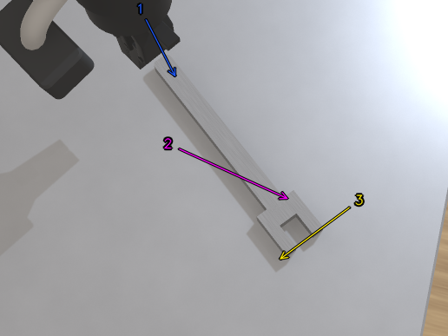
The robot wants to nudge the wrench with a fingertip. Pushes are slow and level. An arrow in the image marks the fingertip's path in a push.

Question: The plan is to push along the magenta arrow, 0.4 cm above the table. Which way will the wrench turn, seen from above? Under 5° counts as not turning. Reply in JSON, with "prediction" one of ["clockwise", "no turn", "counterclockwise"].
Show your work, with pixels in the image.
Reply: The push goes from [179, 148] to [287, 198].
In the image, it goes mostly right.
The center of mass is at [236, 156].
The push's line passes below the center of mass.
Pushing right, below the center of mass, turns it counterclockwise.
Answer: {"prediction": "counterclockwise"}
